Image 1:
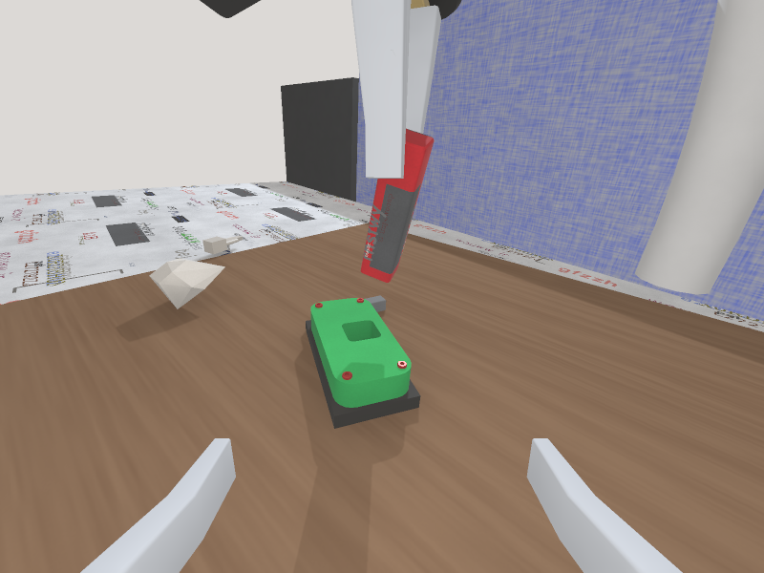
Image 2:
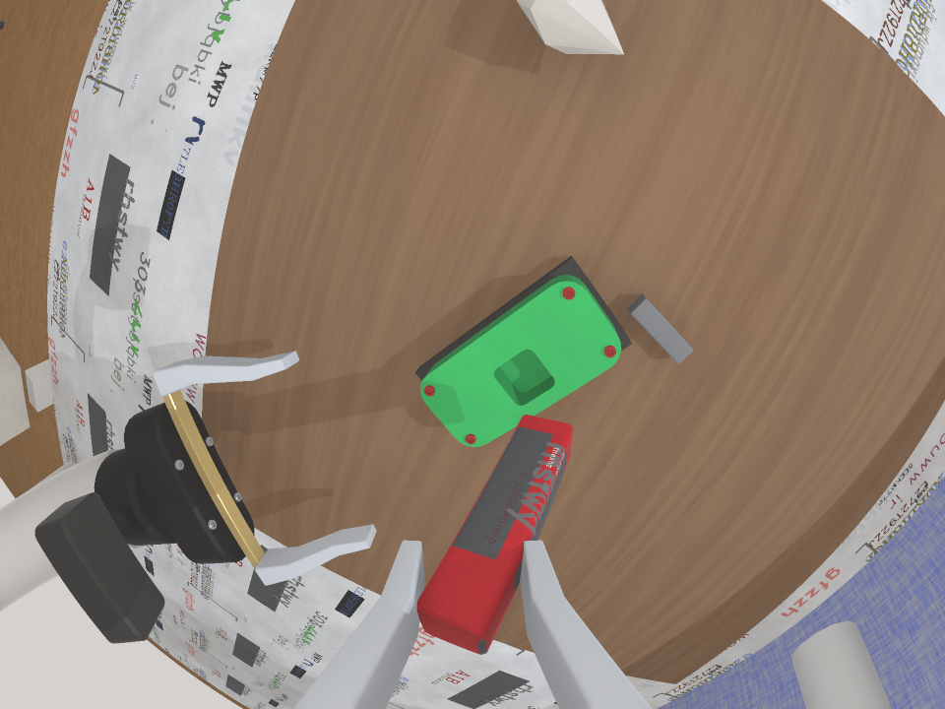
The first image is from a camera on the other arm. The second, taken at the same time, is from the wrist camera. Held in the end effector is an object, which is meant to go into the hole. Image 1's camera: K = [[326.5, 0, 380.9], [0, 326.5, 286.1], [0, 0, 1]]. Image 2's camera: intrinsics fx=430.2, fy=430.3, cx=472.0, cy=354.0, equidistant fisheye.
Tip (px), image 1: (379, 270)
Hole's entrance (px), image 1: (361, 330)
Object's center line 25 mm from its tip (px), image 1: (389, 229)
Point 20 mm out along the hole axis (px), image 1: (362, 297)
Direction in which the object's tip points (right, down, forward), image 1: [-0.18, 0.72, 0.67]
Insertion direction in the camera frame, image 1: [-0.06, 0.90, 0.42]
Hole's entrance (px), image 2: (524, 378)
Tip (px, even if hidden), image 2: (546, 437)
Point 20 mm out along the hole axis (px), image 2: (519, 402)
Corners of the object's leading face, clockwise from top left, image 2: (524, 414), (571, 424), (567, 458), (524, 448)
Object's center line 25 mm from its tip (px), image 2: (519, 497)
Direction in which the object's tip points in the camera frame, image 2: [0.41, -0.51, 0.75]
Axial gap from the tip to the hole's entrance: 32.2 mm
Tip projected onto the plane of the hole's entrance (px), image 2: (549, 392)
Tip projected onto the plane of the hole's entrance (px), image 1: (376, 323)

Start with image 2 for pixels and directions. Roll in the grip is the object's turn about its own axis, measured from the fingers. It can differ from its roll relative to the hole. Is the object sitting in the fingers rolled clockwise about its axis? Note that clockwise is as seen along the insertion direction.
No

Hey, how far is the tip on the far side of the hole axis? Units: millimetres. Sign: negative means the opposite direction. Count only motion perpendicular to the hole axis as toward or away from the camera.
4.6

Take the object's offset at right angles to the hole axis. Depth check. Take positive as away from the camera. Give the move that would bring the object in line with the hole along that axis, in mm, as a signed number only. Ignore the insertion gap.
-4.6

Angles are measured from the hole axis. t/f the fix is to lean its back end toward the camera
true

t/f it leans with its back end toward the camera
false

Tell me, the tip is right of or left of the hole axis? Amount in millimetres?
Right, 10.1 mm

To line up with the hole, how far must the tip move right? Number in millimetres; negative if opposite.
-10.1
